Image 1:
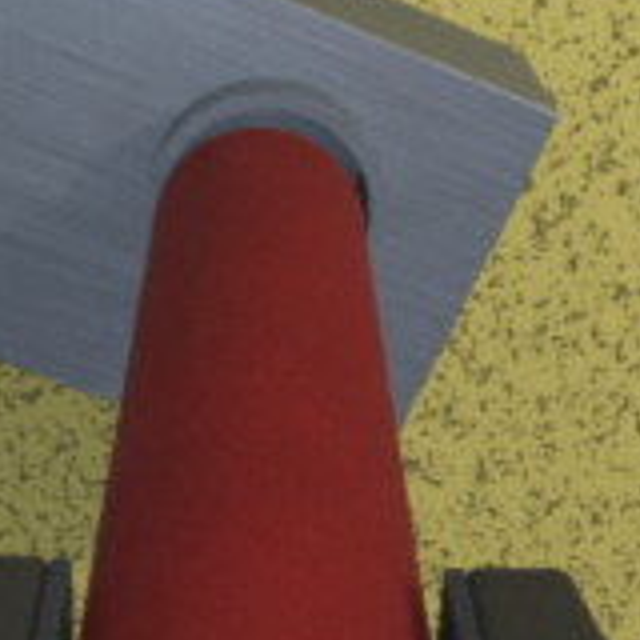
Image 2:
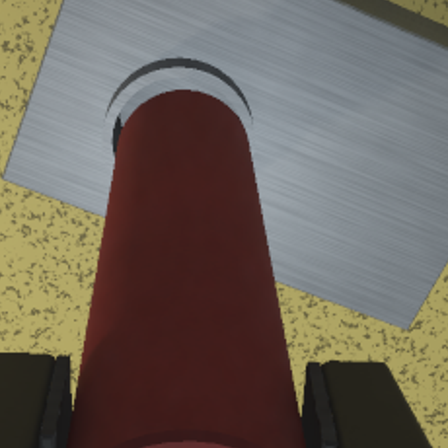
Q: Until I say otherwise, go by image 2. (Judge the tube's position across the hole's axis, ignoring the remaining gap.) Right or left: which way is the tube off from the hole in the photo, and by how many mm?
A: Right, 1.1 mm
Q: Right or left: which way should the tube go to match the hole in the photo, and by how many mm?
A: Left, 1.1 mm
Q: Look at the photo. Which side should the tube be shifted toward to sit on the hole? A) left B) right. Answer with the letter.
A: A
